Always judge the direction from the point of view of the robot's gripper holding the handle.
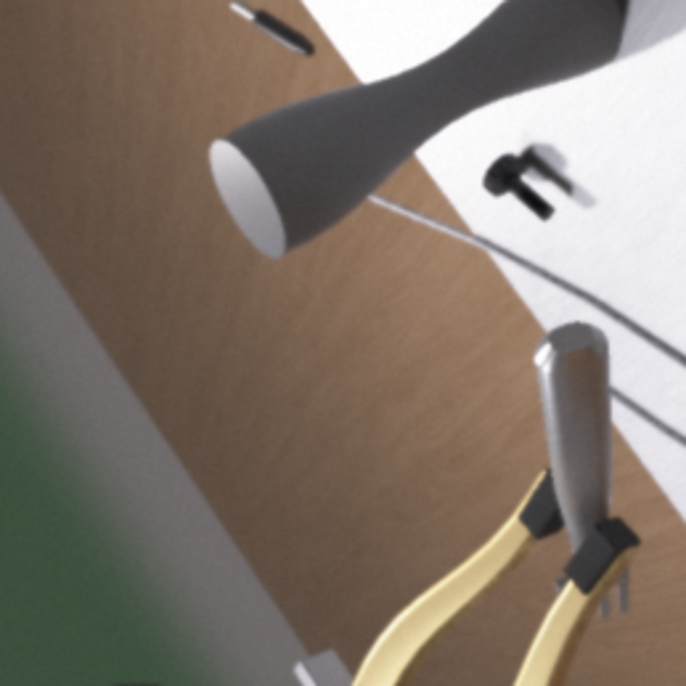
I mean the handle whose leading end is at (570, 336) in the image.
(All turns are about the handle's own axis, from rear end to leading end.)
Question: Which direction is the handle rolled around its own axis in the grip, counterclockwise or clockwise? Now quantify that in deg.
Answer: Counterclockwise, 22°

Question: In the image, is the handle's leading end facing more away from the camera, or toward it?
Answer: Toward

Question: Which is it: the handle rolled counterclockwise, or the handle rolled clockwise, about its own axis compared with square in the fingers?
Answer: Counterclockwise
